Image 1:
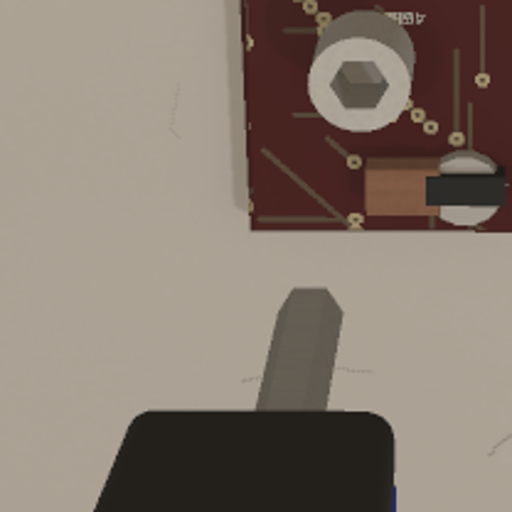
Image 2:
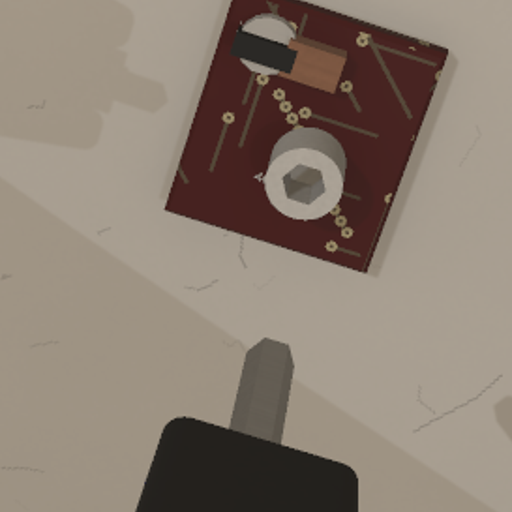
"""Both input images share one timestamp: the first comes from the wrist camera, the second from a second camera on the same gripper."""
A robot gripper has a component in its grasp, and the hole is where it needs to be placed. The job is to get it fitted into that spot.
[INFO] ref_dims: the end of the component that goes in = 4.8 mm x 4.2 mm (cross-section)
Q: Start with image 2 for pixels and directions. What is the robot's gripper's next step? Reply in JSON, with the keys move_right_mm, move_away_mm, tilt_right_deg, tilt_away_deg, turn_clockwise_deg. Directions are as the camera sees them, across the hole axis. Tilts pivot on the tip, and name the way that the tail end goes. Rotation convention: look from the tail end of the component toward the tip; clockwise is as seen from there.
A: {"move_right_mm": -0.2, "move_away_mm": 0.0, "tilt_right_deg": 0, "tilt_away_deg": 0, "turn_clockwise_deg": 0}
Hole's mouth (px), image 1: x=359, y=85
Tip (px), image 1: x=311, y=310
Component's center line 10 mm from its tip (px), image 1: x=295, y=385
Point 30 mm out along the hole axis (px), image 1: x=327, y=242
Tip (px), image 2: x=270, y=357
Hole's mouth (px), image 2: x=303, y=184
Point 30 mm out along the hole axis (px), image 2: x=279, y=304
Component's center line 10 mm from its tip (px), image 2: x=259, y=415
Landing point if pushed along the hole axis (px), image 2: x=305, y=184
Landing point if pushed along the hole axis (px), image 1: x=357, y=85
